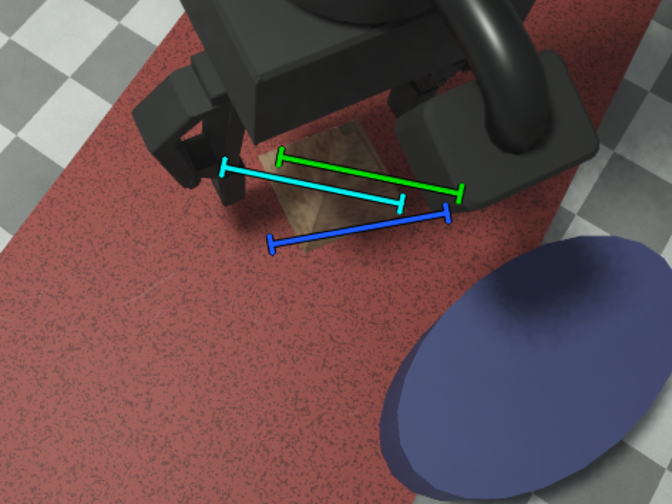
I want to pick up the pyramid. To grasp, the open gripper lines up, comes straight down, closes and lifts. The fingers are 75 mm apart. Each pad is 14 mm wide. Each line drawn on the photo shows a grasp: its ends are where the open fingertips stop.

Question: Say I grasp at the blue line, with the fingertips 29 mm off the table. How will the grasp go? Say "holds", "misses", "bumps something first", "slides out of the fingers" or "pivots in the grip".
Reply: misses
